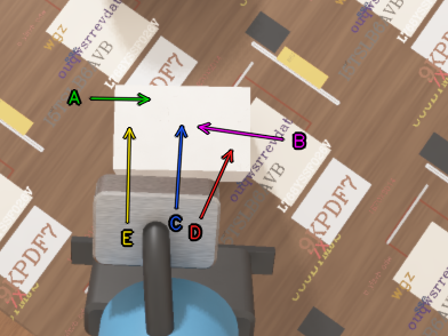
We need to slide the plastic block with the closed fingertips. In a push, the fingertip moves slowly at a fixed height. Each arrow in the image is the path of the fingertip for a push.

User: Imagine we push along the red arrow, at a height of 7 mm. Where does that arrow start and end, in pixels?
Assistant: From (201, 217) to (231, 151)

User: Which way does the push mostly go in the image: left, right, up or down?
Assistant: up

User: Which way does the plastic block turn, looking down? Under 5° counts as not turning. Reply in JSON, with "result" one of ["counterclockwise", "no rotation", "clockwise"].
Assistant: {"result": "counterclockwise"}
